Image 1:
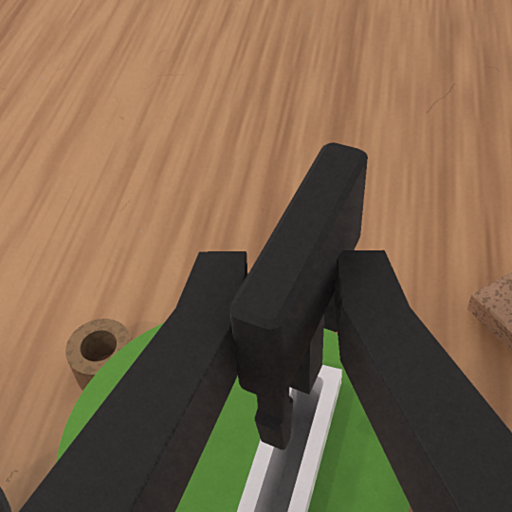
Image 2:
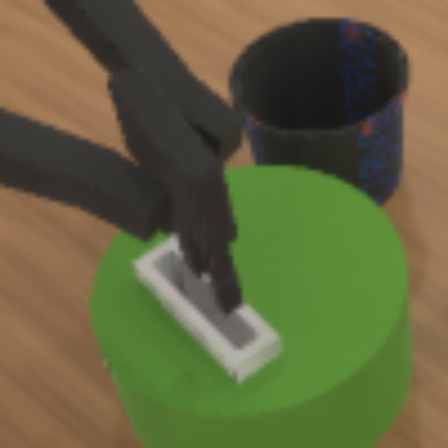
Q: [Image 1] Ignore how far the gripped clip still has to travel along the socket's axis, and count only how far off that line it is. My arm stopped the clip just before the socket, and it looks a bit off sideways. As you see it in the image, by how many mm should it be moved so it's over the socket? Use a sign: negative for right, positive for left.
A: +3 mm

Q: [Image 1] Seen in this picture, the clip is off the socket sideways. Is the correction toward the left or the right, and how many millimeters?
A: Toward the left, 3 mm

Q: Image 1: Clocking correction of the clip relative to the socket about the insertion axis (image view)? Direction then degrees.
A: CCW 7 deg

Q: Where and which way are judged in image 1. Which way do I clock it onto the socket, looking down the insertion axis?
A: Counterclockwise

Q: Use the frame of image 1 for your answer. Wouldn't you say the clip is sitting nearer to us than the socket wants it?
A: No

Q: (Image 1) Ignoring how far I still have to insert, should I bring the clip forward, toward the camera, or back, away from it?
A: I should bring it forward.

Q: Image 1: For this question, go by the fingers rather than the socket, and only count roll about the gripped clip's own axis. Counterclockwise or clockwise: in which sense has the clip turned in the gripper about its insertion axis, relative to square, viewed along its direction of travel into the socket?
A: Clockwise

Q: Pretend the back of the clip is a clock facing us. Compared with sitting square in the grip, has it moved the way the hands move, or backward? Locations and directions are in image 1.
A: It has moved the way the hands move, 23°.

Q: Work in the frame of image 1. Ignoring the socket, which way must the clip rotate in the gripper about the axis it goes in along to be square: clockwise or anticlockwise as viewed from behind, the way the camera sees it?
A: anticlockwise
